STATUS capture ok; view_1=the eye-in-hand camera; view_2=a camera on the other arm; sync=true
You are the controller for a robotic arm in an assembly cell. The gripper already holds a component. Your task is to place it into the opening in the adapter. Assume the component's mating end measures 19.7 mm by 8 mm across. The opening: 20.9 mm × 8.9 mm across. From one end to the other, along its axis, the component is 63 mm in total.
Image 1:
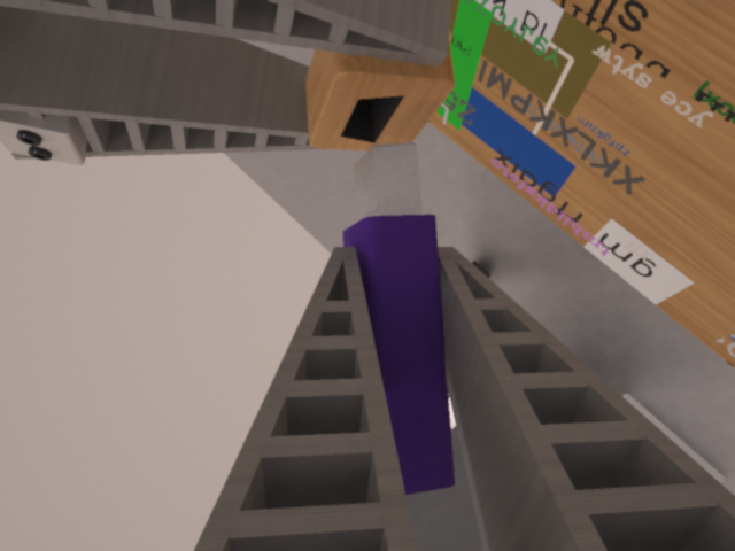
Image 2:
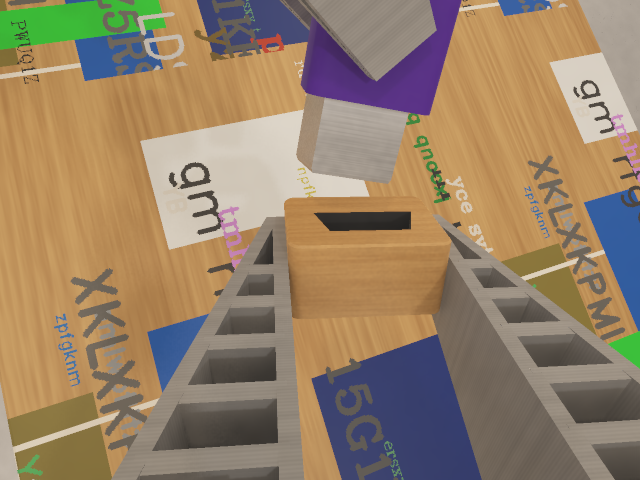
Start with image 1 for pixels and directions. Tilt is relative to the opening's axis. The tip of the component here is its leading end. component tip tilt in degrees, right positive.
2
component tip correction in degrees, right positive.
-2
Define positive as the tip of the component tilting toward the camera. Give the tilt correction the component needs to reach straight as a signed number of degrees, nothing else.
-9
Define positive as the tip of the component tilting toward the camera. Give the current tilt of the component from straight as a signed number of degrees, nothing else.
9
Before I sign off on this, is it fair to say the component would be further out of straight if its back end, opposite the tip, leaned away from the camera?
Yes
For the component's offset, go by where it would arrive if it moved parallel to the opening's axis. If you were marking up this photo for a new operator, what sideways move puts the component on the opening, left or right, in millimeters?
Left, 1.8 mm
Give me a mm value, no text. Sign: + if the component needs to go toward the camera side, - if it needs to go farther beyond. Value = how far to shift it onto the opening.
-4.1
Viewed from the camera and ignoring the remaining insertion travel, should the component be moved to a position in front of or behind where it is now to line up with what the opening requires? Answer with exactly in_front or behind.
behind
